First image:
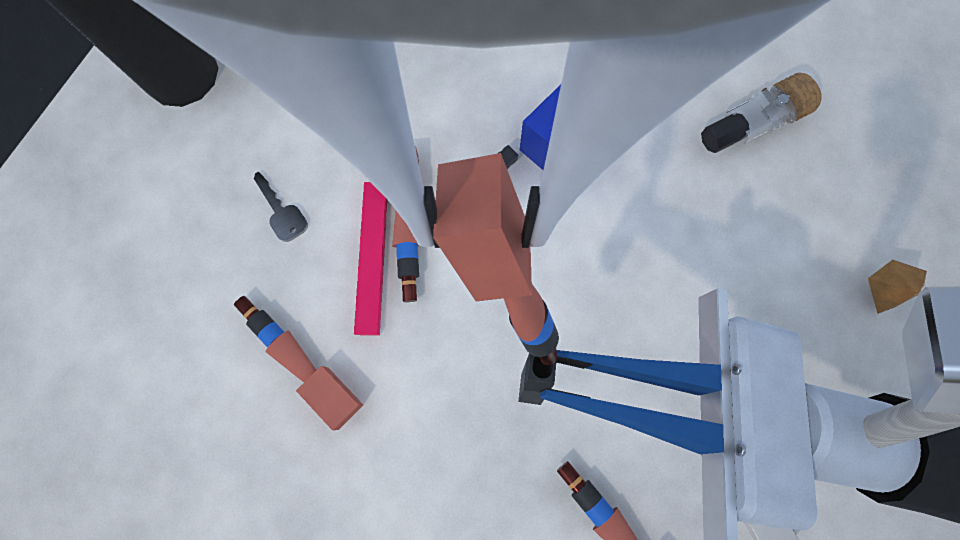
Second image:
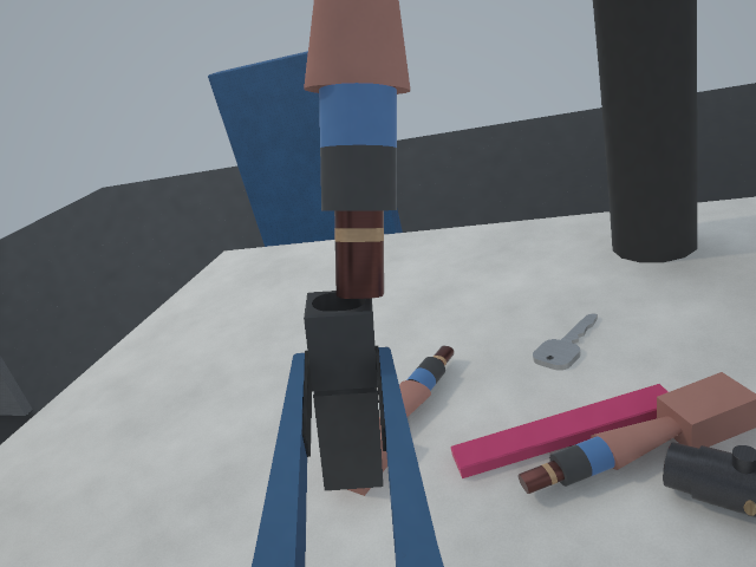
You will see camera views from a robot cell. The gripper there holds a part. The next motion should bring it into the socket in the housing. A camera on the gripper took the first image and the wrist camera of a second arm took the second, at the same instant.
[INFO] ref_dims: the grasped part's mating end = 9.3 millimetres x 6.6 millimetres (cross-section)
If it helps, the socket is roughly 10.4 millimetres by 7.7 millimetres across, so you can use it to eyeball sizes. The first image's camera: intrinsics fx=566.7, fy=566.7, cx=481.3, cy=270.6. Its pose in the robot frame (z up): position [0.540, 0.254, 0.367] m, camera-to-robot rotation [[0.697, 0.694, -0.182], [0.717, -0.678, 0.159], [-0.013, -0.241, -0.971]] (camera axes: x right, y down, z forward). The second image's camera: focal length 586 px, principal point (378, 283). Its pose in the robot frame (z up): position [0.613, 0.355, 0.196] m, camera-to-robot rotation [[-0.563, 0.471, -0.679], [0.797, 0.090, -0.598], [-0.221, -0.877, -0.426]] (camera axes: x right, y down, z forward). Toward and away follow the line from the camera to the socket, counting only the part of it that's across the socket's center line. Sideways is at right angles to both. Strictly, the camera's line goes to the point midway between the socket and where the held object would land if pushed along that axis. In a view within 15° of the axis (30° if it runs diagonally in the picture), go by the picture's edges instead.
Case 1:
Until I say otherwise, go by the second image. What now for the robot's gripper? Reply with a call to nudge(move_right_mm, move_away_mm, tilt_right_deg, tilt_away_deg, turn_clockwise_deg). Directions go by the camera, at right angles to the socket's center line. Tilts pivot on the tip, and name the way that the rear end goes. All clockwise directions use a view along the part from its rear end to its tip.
nudge(-4.2, 1.8, -4, -18, 8)
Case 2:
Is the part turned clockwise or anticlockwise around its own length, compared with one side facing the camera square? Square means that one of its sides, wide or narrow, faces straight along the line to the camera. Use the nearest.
Anticlockwise
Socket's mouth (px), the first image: (542, 365)
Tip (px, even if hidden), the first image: (548, 353)
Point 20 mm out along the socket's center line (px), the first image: (549, 351)
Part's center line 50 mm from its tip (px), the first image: (520, 297)
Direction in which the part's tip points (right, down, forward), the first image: [0.28, 0.47, 0.84]
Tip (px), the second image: (360, 295)
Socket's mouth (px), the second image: (338, 301)
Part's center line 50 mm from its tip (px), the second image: (357, 19)
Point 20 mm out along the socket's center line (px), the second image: (329, 202)
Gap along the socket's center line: 0.0017 m
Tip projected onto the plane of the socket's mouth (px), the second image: (360, 303)
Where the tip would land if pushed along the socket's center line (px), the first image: (548, 355)
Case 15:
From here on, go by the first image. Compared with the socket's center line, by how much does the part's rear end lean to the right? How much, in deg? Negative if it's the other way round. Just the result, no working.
-18
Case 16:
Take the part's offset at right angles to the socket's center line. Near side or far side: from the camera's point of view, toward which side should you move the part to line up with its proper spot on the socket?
Near side
